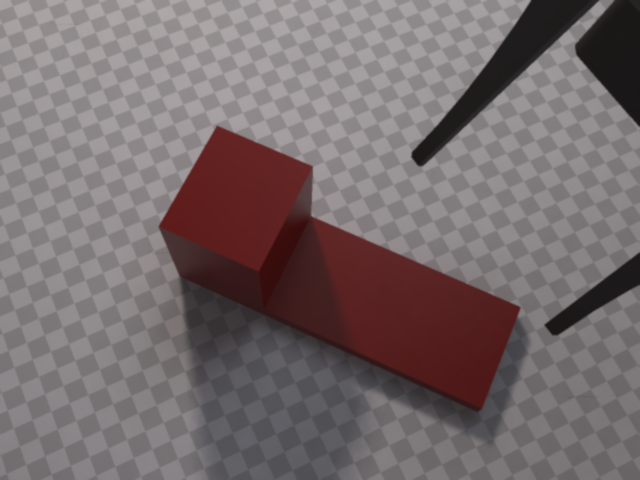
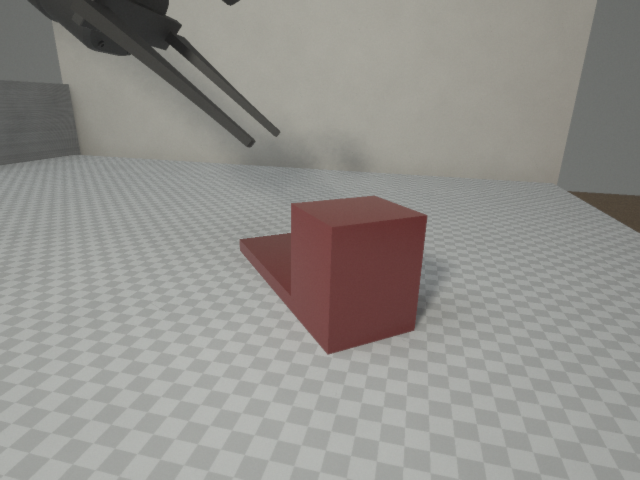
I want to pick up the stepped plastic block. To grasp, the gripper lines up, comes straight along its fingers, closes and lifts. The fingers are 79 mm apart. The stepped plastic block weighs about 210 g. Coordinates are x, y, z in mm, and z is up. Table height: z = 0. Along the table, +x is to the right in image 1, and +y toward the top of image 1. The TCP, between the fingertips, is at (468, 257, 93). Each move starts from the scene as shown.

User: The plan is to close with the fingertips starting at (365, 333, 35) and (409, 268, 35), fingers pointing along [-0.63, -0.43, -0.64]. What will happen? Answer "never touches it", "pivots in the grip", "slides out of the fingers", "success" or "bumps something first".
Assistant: slides out of the fingers

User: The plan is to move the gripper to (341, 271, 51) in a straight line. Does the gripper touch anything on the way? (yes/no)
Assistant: yes

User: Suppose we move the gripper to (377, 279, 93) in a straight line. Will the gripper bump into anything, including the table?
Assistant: No

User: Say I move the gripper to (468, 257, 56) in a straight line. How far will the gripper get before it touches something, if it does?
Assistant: All the way
